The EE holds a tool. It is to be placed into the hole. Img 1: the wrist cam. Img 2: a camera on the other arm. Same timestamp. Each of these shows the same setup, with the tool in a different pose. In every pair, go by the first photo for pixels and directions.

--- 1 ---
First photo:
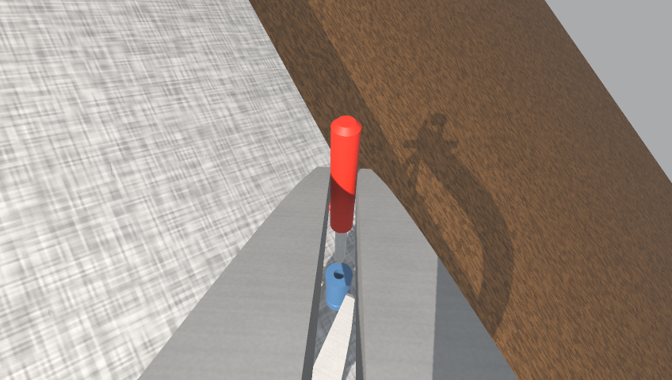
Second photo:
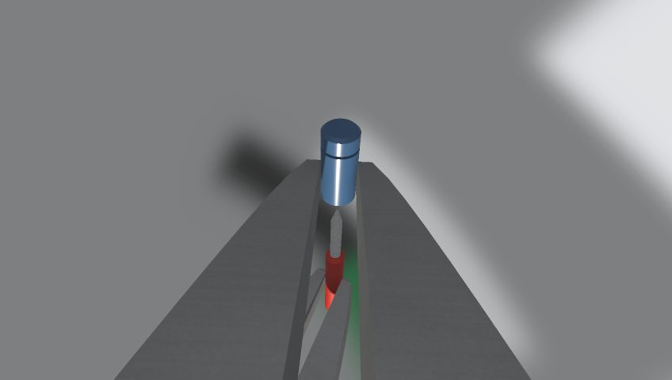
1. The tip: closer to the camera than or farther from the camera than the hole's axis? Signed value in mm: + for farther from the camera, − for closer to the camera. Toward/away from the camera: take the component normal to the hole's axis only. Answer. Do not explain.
0.0
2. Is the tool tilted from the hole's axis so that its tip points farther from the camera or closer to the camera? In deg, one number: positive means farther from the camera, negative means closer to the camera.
0
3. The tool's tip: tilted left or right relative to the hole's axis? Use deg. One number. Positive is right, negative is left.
0
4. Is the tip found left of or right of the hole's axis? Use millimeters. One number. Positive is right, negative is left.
0.0
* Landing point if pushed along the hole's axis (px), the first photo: (339, 274)
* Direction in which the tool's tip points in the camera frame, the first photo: [-0.02, 0.65, 0.76]

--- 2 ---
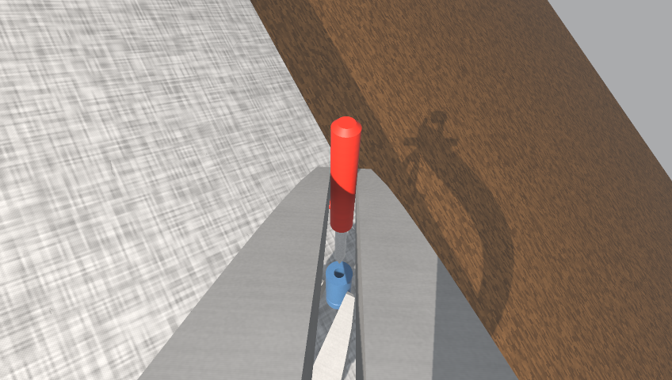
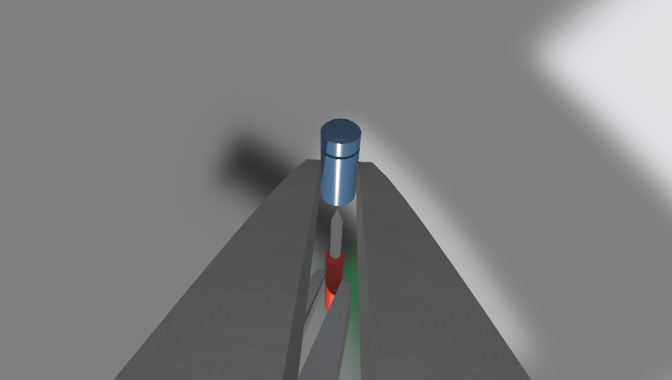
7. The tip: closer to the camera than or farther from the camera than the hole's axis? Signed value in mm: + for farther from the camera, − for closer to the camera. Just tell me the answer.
0.1
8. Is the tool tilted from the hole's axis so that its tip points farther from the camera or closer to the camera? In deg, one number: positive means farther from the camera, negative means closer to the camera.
0
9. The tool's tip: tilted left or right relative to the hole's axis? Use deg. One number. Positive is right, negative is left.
0
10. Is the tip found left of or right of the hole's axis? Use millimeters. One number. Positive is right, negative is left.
-0.1
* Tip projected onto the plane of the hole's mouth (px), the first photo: (339, 272)
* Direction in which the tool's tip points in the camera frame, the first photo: [-0.02, 0.64, 0.77]

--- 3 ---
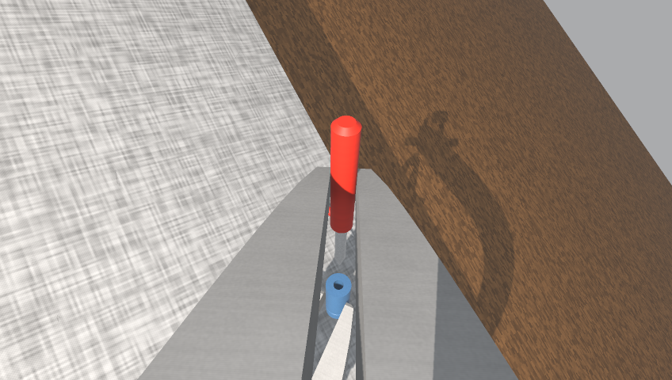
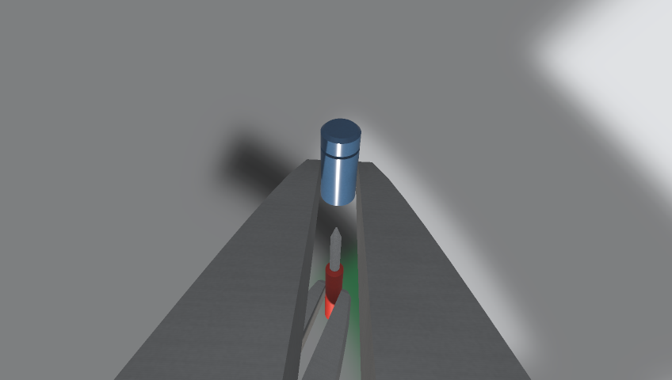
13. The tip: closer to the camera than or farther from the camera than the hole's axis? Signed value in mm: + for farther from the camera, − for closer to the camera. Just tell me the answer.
0.0
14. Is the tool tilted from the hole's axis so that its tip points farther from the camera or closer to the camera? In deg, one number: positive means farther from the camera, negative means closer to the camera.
0
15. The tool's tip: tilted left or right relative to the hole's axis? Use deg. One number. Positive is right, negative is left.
0
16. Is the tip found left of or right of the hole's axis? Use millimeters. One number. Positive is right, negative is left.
0.0
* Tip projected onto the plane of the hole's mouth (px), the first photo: (338, 284)
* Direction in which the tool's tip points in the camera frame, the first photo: [-0.02, 0.65, 0.76]
